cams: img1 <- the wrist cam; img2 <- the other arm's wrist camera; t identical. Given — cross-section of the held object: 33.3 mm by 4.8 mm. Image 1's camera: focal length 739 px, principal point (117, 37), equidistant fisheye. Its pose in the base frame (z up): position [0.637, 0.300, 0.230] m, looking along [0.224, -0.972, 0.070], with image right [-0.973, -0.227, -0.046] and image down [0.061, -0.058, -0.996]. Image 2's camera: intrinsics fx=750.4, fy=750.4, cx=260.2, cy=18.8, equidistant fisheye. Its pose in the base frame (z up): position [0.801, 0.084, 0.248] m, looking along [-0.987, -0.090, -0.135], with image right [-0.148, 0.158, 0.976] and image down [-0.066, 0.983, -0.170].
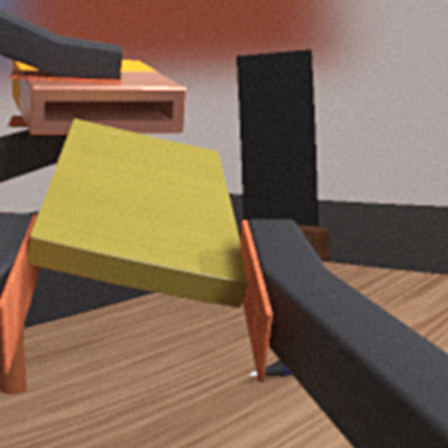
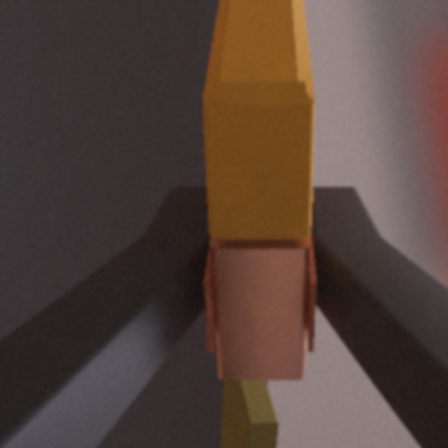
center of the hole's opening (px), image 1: (110, 111)
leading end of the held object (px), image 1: (144, 144)
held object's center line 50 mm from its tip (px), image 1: (139, 241)
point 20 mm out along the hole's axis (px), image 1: (129, 130)
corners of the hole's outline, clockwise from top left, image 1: (44, 100), (173, 100), (172, 121), (43, 121)
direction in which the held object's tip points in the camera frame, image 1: [0.05, -0.18, 0.98]
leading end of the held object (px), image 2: (250, 371)
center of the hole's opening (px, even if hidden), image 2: (262, 288)
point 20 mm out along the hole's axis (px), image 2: (263, 366)
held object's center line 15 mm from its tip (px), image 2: (245, 433)
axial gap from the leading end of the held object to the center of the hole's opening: 2.4 cm
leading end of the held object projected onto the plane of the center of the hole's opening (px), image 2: (248, 278)
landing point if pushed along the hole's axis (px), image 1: (118, 120)
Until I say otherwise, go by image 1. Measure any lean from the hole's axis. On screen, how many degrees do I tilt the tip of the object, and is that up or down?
3°, down
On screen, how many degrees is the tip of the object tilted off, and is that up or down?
3°, up
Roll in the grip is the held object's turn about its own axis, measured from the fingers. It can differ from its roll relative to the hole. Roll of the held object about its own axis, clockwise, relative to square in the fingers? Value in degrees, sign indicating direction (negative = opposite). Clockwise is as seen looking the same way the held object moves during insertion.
12
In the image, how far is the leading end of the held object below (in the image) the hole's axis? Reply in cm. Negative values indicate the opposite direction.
0.3
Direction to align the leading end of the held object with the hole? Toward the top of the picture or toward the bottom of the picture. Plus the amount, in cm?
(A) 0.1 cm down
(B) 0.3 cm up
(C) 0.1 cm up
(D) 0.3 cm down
B
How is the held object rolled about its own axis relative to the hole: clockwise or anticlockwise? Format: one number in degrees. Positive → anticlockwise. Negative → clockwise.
-9
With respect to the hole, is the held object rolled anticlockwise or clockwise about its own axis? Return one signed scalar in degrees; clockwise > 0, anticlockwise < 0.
9
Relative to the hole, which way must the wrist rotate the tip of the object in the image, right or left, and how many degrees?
Left, 17 degrees
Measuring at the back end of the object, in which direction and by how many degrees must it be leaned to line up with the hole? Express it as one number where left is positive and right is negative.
-17°
